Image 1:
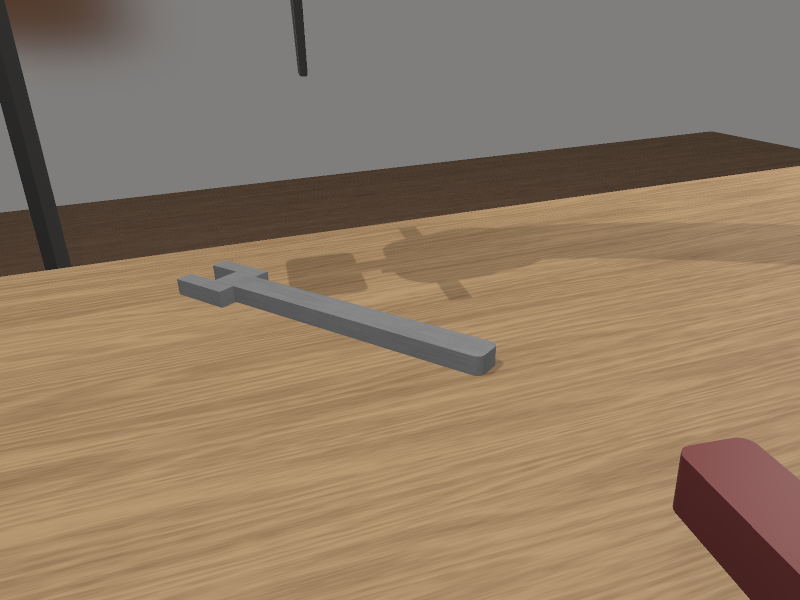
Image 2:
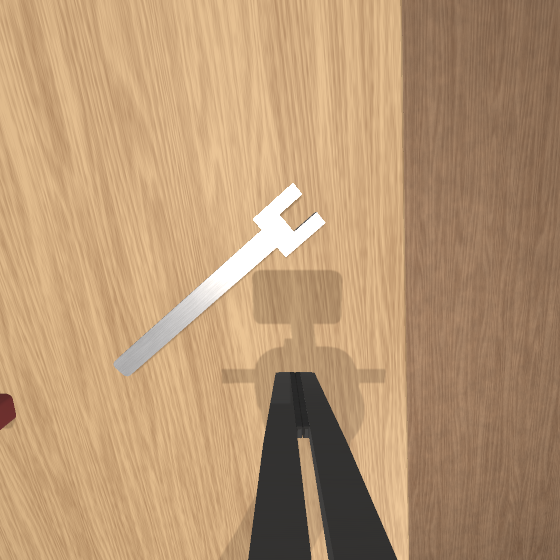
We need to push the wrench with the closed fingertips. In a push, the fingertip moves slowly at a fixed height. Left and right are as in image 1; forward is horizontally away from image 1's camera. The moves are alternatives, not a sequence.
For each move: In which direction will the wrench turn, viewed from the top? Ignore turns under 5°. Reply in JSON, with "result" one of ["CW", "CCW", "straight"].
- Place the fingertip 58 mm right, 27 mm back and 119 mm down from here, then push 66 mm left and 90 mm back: {"result": "CW"}
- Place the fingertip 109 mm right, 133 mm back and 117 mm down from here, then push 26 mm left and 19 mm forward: {"result": "straight"}
